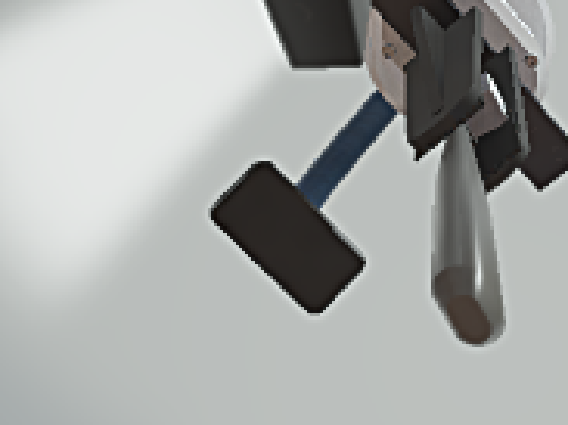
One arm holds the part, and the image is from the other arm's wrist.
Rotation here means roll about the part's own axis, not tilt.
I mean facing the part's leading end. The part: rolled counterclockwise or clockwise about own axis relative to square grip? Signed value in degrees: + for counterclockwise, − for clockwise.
-13
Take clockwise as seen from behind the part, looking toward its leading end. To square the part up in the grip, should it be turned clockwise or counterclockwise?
Clockwise
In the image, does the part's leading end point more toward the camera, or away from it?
Toward
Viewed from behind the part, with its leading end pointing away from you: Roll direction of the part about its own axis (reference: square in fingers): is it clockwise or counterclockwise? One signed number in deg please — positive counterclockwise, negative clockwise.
13
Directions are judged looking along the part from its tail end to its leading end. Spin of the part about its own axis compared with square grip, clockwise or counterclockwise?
Counterclockwise
